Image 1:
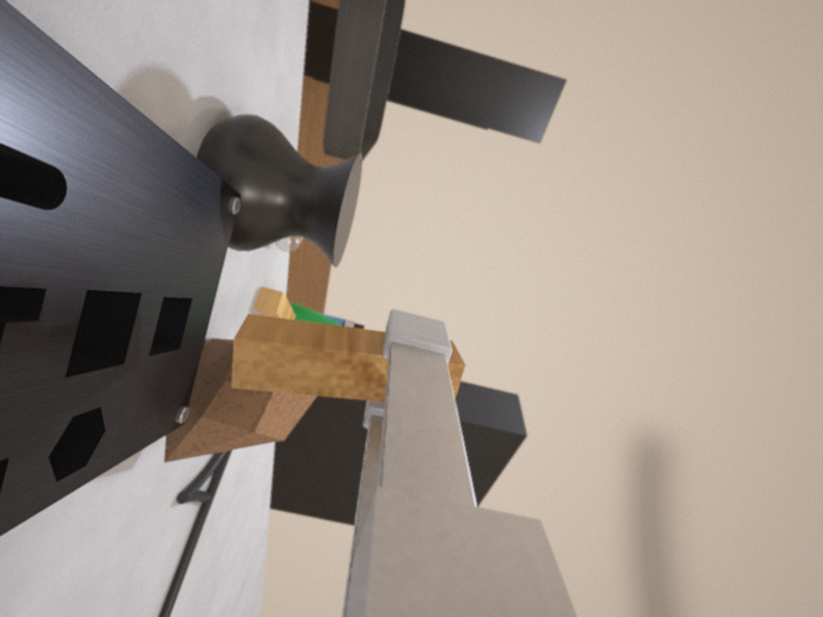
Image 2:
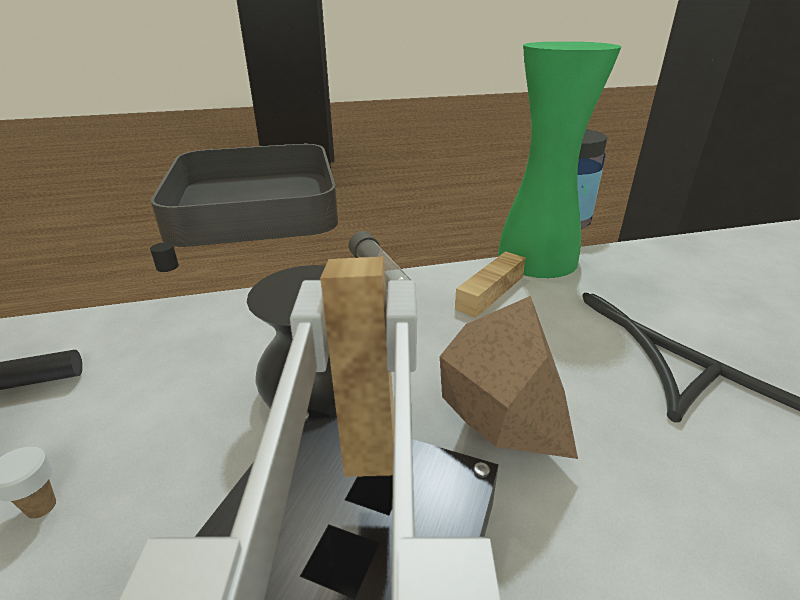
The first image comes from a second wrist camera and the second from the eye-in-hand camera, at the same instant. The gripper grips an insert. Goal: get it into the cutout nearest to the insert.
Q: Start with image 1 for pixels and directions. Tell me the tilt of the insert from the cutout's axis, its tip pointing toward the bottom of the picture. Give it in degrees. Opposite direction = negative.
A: 7
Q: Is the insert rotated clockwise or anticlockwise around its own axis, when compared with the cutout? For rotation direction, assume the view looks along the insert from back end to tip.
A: anticlockwise
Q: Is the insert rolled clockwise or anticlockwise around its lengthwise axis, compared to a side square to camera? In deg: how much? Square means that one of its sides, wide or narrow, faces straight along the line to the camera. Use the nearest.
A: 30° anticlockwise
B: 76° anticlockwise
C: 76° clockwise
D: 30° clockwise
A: A
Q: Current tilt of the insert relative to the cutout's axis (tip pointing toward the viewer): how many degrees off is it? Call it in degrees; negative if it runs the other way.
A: 7
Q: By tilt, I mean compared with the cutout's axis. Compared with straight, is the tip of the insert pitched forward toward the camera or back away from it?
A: The tip is pitched forward toward the camera.
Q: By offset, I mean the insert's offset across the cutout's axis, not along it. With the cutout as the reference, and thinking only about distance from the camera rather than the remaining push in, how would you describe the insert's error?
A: Closer to the camera than the target
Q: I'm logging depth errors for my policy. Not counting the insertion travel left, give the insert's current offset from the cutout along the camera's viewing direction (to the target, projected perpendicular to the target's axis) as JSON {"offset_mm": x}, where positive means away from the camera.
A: {"offset_mm": -5.3}
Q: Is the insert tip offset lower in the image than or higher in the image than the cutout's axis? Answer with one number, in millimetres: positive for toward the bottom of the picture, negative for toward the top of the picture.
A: 2.5
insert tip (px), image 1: (240, 349)
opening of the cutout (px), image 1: (172, 325)
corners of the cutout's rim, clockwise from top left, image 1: (163, 296), (192, 298), (179, 349), (148, 356)
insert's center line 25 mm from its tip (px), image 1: (325, 358)
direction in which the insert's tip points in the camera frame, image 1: [-0.97, -0.14, -0.21]
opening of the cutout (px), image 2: (376, 488)
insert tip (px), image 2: (371, 458)
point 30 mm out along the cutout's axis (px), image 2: (373, 430)
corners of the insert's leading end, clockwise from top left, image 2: (349, 443), (396, 441), (395, 475), (344, 476)
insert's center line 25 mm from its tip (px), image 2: (365, 394)
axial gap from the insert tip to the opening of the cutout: 23.1 mm
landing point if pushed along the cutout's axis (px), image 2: (373, 502)
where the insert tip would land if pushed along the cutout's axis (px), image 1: (160, 331)
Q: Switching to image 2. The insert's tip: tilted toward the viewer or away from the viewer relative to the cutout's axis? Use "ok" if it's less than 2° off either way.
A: toward
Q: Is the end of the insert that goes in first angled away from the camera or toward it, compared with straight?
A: toward
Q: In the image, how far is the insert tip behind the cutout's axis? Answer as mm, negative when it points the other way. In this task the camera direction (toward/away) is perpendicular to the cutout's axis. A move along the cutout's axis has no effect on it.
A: -5.8
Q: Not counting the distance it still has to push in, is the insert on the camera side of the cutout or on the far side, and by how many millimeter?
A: On the camera side, 5.8 mm.
